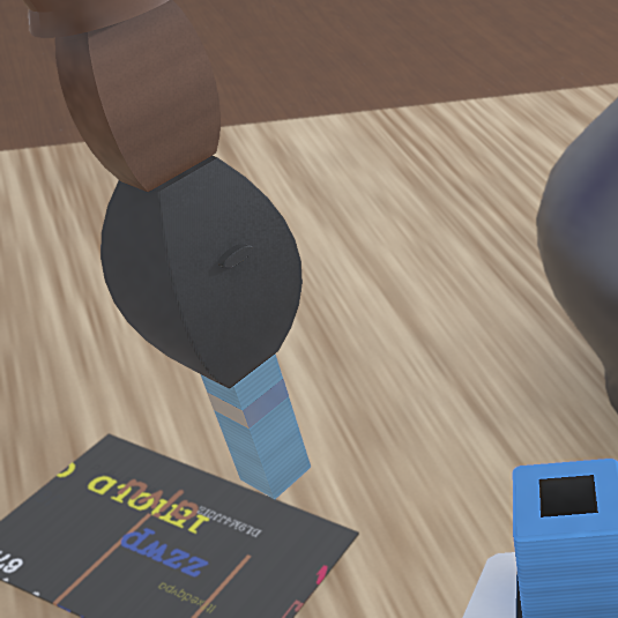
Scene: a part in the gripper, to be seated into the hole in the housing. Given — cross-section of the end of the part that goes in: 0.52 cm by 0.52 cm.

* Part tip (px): (276, 474)
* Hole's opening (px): (567, 495)
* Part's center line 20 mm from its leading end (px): (224, 326)
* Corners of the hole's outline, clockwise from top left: (538, 479), (593, 474), (598, 512), (540, 517)
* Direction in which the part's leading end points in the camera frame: [0.08, 0.81, 0.59]
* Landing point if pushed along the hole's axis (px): (284, 505)
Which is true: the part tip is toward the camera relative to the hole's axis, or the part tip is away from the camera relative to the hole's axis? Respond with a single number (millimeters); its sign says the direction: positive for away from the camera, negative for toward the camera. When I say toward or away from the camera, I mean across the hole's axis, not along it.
7
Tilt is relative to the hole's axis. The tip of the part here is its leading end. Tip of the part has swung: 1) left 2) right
2
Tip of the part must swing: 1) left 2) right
1
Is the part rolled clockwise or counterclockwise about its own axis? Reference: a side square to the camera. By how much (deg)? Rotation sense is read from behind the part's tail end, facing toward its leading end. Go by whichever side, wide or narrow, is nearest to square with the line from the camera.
29.7° counterclockwise
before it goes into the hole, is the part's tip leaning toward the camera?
no
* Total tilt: 7.1°
